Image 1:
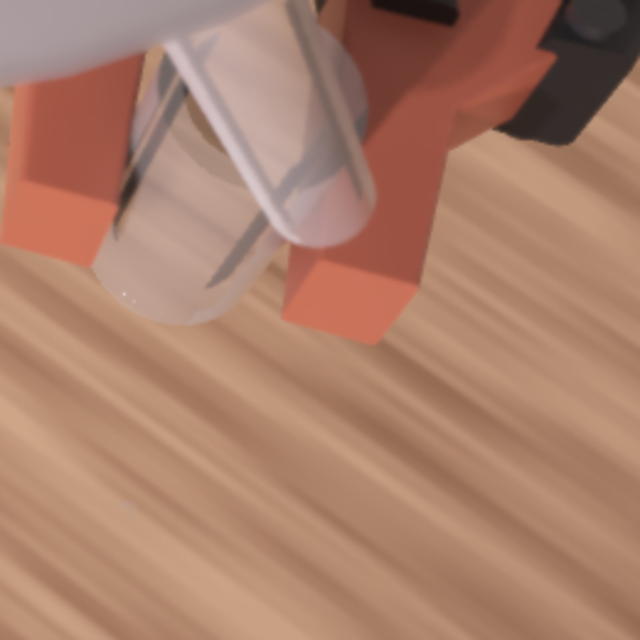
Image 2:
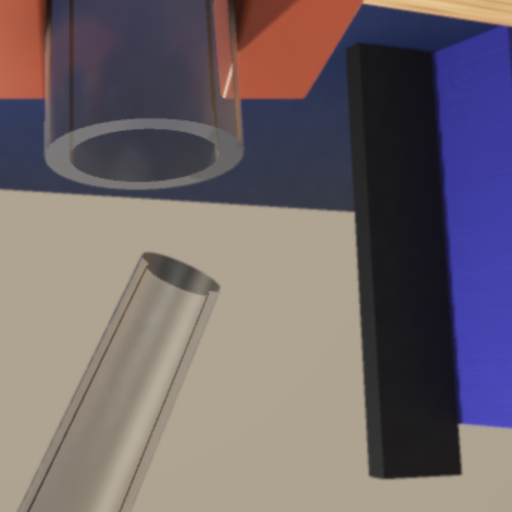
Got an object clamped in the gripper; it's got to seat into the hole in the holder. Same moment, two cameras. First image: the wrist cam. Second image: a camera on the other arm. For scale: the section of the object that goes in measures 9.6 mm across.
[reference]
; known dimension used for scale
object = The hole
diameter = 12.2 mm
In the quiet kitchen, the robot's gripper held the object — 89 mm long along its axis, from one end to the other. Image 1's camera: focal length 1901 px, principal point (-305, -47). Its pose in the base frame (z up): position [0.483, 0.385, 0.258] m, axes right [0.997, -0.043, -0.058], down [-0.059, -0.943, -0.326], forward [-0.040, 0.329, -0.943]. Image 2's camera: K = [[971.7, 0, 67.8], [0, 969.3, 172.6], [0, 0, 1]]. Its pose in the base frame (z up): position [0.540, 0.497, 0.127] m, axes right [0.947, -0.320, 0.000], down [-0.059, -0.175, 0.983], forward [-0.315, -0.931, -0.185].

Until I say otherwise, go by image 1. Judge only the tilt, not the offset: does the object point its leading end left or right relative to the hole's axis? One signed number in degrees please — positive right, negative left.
25

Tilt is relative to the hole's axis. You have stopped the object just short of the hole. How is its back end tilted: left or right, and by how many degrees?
Left, 25°

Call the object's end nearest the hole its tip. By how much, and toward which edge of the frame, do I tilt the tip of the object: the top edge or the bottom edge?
4° toward the top edge

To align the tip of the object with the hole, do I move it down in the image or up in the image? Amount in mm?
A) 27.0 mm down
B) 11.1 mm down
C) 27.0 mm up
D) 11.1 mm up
D

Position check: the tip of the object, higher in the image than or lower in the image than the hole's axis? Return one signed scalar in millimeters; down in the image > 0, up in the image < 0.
11.1
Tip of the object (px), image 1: (319, 197)
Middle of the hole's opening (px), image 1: (262, 95)
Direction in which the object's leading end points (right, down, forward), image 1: [0.43, 0.49, 0.76]
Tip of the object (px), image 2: (180, 272)
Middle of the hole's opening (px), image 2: (143, 157)
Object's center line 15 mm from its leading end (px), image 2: (111, 427)
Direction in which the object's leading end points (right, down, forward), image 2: [0.43, -0.87, 0.26]
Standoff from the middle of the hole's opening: 7.1 mm
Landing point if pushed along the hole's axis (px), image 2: (177, 197)
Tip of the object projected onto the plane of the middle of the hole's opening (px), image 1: (293, 230)

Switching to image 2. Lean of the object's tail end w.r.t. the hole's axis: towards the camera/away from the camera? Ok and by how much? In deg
0°

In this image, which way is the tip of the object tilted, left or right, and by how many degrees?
Right, 25 degrees

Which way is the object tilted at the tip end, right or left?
Right

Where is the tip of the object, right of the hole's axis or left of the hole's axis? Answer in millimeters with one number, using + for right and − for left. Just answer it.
2.8

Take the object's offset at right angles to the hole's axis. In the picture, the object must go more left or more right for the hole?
More left
